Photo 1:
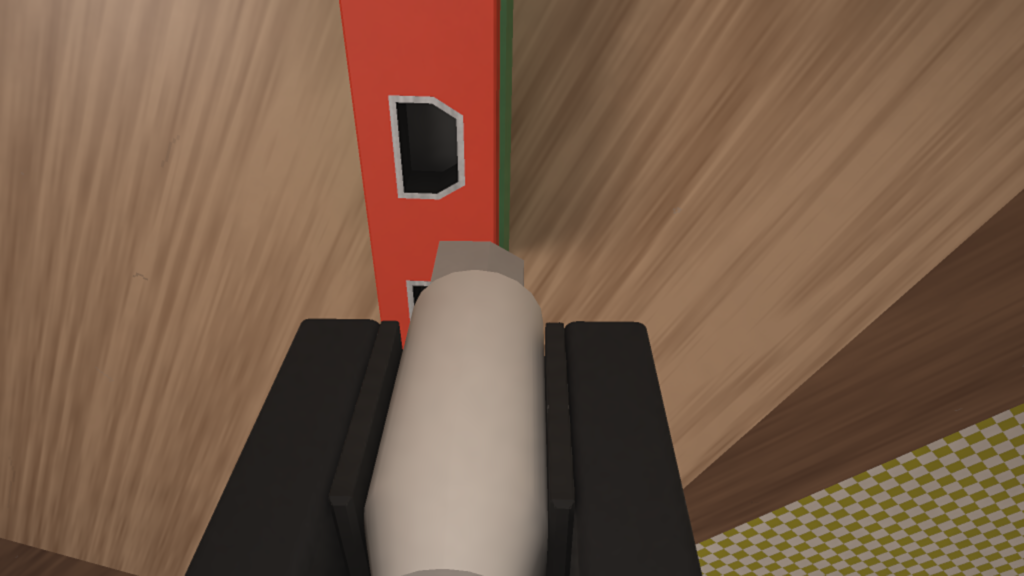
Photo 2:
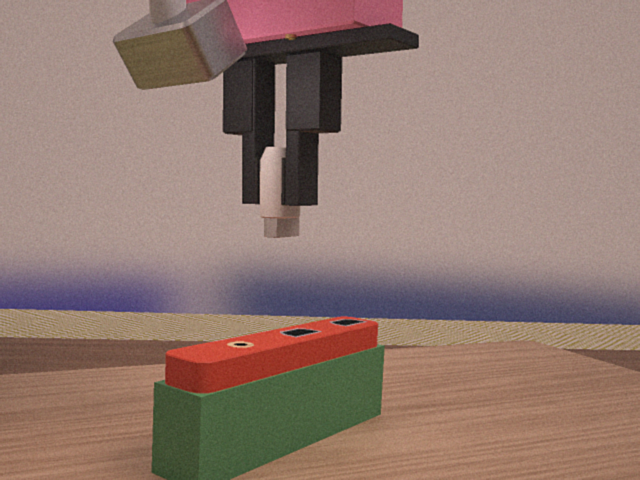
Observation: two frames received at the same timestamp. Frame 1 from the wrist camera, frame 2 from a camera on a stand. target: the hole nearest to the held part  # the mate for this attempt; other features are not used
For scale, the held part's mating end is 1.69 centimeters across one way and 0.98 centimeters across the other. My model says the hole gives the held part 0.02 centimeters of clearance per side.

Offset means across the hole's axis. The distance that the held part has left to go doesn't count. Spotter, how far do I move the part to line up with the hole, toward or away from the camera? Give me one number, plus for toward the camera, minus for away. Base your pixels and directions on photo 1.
-4 mm
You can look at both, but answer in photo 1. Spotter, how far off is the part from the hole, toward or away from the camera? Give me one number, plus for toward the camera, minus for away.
+4 mm
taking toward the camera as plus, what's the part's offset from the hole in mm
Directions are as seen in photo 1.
+4 mm
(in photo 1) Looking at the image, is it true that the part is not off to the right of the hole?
No
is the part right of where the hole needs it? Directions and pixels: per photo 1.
yes
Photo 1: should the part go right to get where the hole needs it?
no
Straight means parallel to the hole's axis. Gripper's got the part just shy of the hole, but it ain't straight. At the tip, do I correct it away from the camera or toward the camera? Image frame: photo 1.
Toward
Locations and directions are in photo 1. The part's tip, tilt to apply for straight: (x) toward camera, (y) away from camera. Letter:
x
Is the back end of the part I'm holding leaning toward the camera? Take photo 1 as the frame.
Yes.
